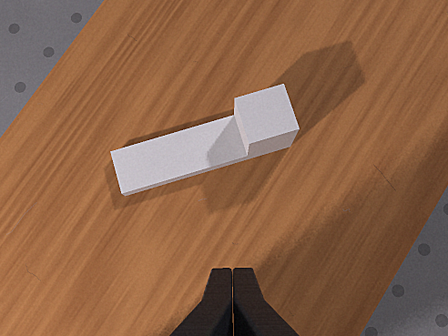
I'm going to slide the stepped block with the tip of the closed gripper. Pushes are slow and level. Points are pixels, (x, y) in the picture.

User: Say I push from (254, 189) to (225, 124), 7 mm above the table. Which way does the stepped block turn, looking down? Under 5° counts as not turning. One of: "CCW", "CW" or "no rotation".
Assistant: CCW
